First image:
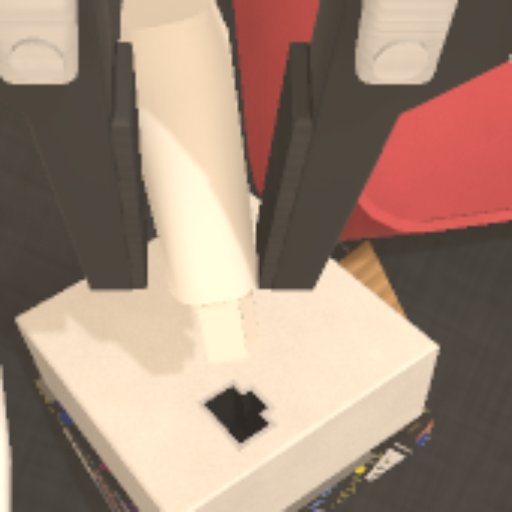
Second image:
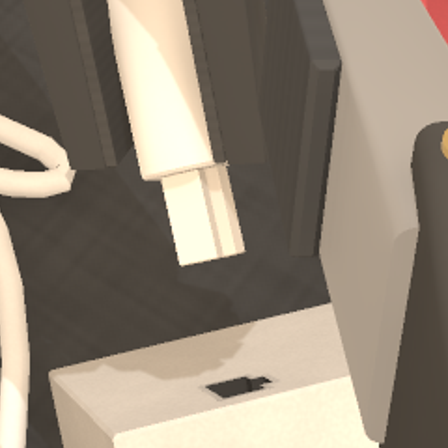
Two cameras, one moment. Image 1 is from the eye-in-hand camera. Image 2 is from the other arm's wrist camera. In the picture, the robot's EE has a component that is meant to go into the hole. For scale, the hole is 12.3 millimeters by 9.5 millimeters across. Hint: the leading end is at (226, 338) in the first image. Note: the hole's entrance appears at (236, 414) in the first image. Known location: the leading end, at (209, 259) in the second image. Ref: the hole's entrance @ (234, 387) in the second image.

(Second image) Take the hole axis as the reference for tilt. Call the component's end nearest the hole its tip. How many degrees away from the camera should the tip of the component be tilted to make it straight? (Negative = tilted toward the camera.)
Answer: 7°
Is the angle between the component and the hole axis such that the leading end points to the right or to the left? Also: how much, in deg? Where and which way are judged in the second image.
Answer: 1° right
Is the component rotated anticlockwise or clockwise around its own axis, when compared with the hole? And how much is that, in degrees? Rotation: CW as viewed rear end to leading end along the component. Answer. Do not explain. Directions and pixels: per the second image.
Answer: 32° clockwise
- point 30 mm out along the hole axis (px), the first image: (224, 311)
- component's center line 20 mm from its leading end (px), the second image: (183, 142)
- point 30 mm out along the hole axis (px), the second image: (197, 210)
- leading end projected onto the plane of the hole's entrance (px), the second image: (236, 385)
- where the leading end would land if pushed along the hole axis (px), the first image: (235, 408)
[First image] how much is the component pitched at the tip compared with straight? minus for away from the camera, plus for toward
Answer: +7°
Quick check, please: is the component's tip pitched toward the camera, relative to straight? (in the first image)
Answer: Yes
